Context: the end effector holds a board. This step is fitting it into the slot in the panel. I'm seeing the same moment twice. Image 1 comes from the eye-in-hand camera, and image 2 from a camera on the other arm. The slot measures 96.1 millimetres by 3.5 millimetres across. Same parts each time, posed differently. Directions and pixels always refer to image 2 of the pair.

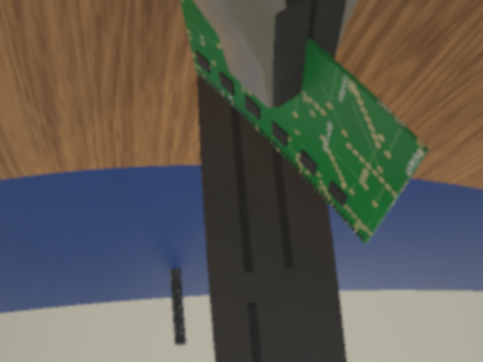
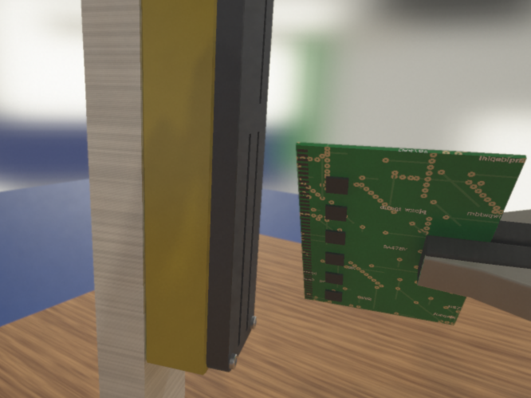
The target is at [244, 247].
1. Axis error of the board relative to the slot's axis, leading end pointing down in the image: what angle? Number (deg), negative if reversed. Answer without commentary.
-1
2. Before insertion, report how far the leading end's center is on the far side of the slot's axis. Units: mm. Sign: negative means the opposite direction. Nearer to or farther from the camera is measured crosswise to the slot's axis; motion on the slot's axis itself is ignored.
-2.6
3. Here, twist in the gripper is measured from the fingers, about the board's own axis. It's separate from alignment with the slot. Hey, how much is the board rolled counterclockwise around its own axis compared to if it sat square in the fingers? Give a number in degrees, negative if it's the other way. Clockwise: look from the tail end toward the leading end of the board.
0
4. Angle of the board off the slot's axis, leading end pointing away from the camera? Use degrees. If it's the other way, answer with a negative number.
3
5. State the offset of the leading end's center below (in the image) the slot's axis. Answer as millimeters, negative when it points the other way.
-8.0
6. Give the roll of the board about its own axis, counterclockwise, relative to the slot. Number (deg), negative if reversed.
34
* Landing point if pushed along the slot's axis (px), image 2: [245, 228]
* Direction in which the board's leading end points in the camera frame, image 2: [-0.93, -0.13, 0.35]

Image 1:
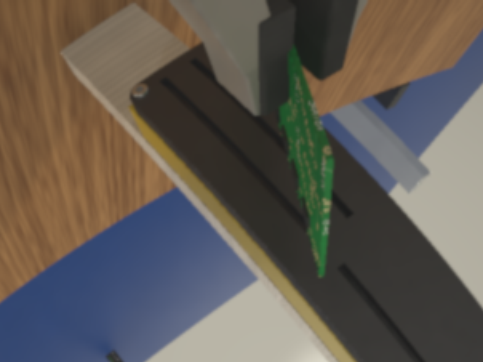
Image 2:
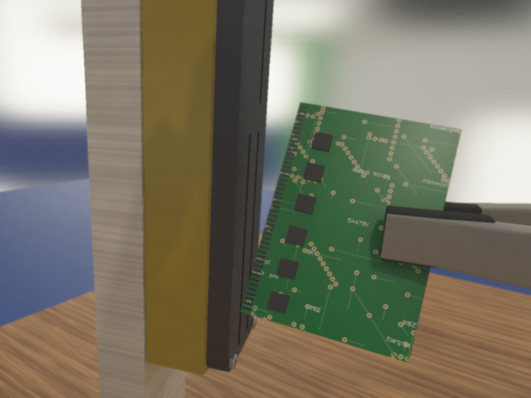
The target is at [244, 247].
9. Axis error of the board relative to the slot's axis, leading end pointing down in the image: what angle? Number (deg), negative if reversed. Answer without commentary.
-7
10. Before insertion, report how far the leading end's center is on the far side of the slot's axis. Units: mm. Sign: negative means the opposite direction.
-0.4
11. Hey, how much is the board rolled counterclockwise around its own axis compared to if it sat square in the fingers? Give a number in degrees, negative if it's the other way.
-28
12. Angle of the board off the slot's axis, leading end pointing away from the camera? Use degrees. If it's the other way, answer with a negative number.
-2
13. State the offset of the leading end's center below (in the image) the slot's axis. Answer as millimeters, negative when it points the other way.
-19.9
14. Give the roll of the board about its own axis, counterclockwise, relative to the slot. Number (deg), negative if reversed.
-28
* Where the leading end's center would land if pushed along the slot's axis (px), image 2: [249, 201]
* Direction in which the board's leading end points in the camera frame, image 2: [-0.93, -0.24, 0.26]

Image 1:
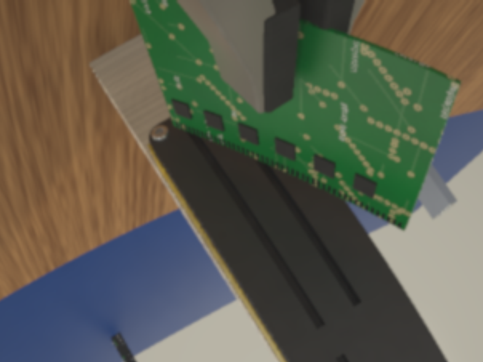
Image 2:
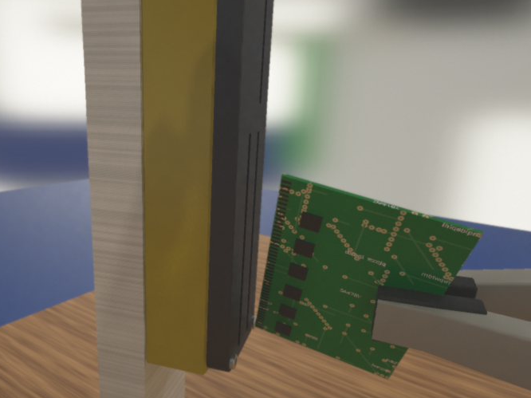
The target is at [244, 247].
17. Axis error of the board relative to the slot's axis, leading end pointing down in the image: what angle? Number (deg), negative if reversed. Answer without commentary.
-11
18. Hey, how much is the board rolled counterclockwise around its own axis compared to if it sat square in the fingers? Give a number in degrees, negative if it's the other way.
19
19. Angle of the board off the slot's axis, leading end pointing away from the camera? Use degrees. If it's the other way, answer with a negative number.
-1
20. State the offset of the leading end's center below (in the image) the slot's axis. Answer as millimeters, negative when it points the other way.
5.5
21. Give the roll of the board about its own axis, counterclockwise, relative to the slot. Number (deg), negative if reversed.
26
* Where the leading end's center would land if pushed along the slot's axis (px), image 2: [242, 259]
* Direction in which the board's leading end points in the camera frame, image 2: [-0.91, -0.31, 0.27]

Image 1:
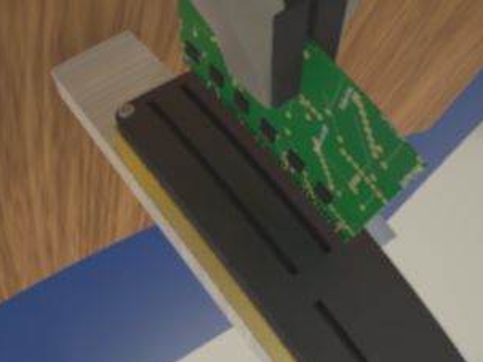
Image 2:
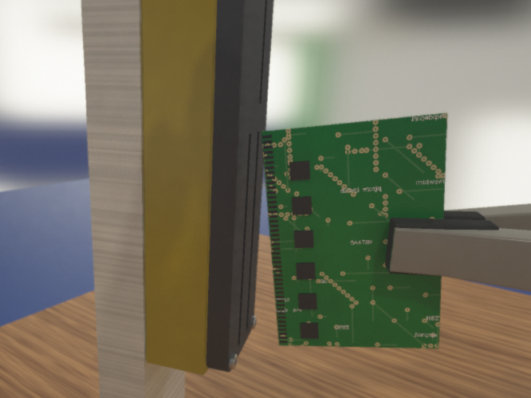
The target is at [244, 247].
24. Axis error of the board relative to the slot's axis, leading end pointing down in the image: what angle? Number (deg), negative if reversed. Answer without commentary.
9
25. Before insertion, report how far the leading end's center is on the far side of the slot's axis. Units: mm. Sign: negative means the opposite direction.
-3.2
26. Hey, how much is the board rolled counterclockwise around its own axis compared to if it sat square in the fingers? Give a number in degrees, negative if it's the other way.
-1
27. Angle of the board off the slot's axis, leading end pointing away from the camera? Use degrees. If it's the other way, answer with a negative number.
-2
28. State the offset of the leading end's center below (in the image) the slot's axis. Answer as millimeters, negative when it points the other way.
-2.0
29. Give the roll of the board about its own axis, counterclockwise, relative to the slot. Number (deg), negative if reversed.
3
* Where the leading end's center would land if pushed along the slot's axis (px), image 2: [242, 242]
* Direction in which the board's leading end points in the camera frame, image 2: [-0.97, 0.04, 0.25]

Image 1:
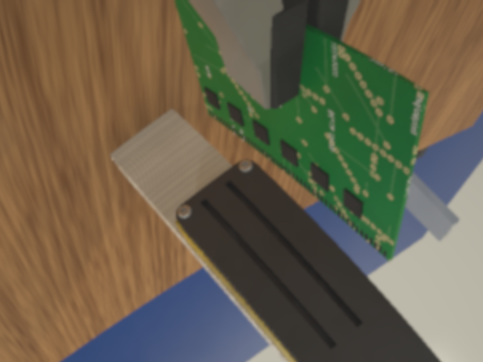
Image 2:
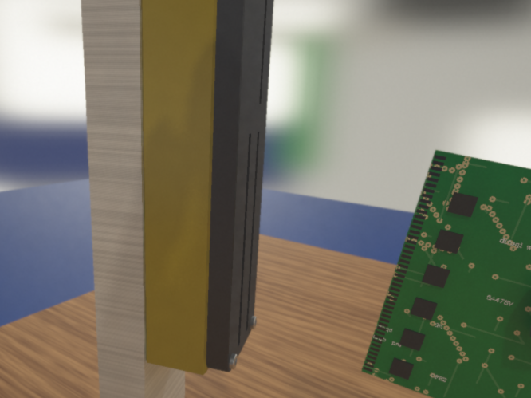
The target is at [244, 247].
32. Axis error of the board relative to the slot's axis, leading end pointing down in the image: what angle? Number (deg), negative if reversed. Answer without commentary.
-9
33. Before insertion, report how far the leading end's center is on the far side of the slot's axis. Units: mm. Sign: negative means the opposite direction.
-3.0
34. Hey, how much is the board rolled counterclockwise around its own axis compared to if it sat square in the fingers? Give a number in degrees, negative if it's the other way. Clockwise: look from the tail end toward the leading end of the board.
2
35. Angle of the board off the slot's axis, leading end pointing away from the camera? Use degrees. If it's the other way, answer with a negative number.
1
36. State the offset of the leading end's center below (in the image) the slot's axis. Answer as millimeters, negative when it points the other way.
1.4
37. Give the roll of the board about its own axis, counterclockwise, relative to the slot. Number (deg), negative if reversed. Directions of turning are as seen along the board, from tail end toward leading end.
1
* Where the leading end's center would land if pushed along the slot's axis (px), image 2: [242, 250]
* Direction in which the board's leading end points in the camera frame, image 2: [-0.91, -0.27, 0.32]
